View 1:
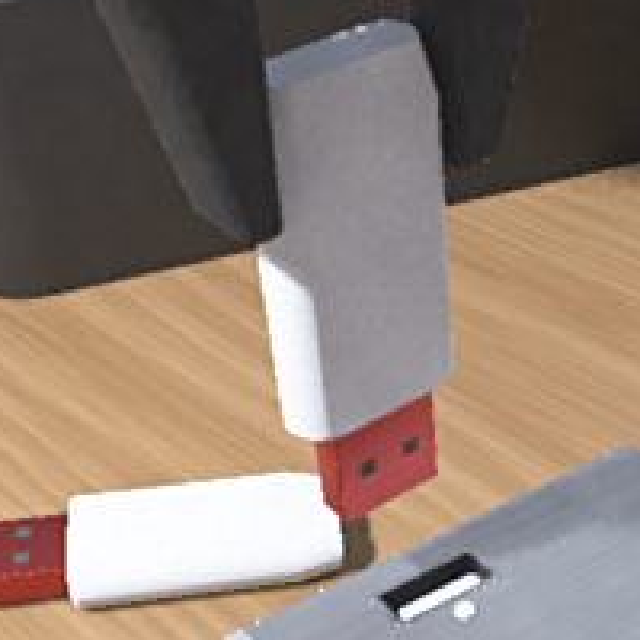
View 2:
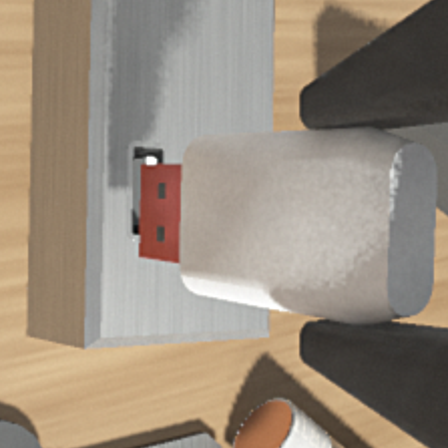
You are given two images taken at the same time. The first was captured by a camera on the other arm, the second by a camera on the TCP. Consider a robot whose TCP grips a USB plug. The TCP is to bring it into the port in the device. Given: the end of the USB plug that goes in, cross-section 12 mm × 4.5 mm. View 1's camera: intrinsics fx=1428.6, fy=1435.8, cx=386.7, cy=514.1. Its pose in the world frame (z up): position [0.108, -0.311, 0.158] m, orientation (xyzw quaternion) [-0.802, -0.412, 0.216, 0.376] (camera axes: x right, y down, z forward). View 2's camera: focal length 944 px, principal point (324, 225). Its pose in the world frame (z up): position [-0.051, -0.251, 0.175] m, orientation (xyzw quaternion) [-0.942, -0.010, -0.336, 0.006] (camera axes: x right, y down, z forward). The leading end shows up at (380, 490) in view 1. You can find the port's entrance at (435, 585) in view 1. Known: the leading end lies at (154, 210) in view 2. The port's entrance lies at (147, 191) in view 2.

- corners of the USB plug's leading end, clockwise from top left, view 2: (140, 163), (171, 164), (168, 257), (137, 257)
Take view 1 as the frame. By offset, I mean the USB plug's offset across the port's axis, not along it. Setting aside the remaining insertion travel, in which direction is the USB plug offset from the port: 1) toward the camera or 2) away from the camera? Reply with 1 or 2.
2
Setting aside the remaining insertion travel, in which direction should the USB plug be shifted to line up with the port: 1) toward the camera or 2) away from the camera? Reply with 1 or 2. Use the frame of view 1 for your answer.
1
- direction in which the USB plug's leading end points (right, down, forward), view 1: [0.08, 0.76, 0.65]
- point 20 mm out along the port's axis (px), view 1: (432, 433)
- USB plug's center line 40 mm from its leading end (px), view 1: (342, 131)
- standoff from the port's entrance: 11.2 mm
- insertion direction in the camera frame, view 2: [-0.63, 0.00, 0.77]
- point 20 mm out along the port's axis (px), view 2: (226, 186)
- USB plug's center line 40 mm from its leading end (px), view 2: (361, 226)
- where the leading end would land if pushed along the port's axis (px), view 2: (114, 212)
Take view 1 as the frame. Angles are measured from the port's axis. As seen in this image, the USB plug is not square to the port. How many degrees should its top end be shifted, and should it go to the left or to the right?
2 degrees, to the right
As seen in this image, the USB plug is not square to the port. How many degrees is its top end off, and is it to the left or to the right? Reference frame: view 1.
2 degrees, to the left
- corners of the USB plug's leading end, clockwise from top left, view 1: (321, 504), (413, 456), (439, 476), (346, 526)
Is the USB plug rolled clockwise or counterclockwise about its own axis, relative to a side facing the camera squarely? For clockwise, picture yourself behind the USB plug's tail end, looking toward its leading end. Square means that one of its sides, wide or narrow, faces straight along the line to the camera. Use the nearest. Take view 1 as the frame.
counterclockwise
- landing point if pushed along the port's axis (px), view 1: (385, 572)
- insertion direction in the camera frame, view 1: [0.04, 0.78, 0.62]
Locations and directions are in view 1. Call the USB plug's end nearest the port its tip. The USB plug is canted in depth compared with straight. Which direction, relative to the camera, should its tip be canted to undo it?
Toward the camera
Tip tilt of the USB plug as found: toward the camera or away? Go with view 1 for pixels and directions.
As found, the tip is tilted 2° away from the camera.
